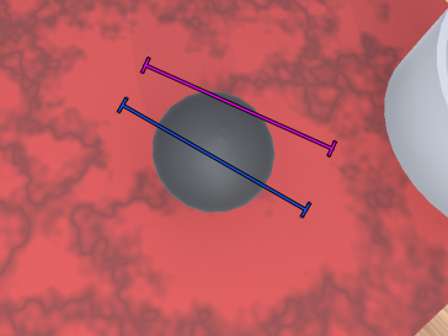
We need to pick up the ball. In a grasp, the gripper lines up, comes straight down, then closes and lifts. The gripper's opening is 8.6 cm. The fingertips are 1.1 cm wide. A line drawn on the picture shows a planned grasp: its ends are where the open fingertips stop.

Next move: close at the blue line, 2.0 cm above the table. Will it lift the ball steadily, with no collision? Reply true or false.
true
